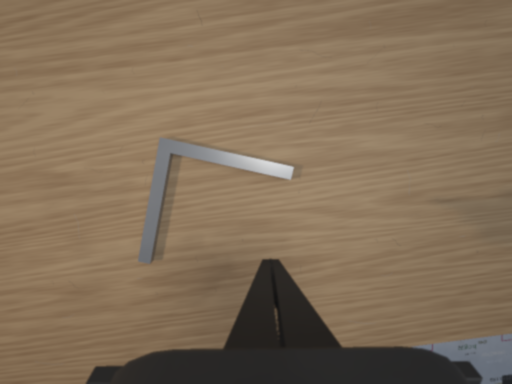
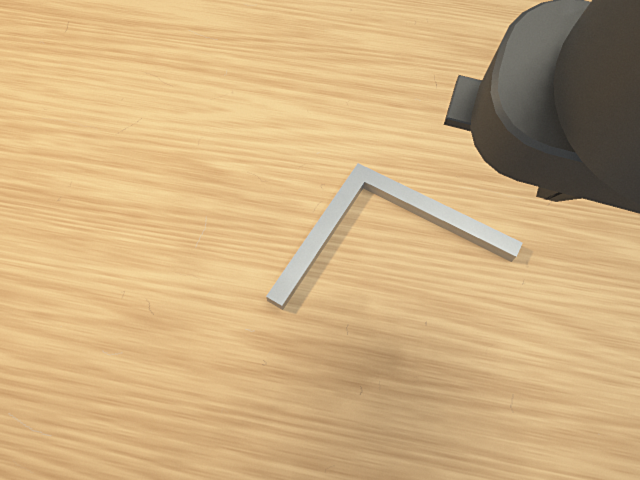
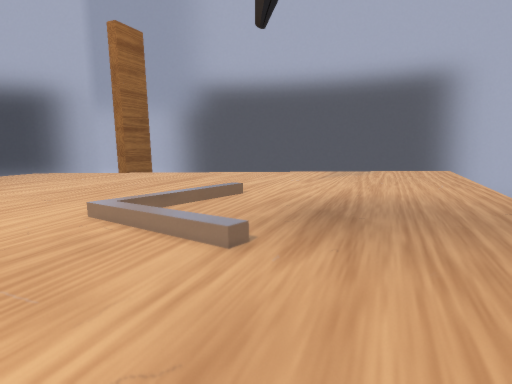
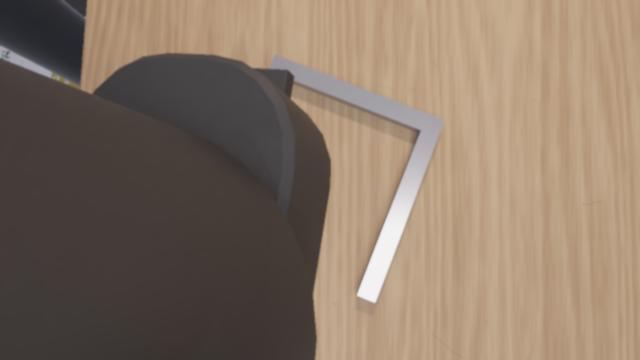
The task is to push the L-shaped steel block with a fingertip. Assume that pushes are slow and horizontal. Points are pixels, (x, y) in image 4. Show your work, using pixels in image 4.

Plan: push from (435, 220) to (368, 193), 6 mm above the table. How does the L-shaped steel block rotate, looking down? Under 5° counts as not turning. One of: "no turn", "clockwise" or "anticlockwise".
Center of mass: (375, 153)
Looking along the push, its line passes 32 mm left of the center of mass.
Pushing on the left turns it clockwise.
Answer: clockwise
